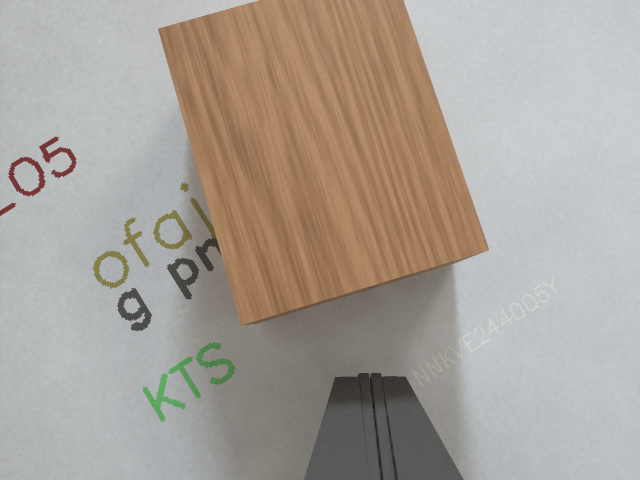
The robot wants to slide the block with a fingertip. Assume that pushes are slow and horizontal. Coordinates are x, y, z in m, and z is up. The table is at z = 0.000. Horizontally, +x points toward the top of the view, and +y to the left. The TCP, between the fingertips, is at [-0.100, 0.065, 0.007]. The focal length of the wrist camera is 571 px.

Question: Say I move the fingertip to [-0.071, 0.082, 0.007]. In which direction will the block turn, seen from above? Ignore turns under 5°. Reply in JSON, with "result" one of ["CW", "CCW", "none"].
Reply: {"result": "CW"}

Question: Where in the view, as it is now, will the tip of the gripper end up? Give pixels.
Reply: [283, 253]

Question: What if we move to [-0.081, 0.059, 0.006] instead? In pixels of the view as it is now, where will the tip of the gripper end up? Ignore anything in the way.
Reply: [392, 301]

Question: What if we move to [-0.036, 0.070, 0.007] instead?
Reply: [338, 93]

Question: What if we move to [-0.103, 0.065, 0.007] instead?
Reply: [368, 413]
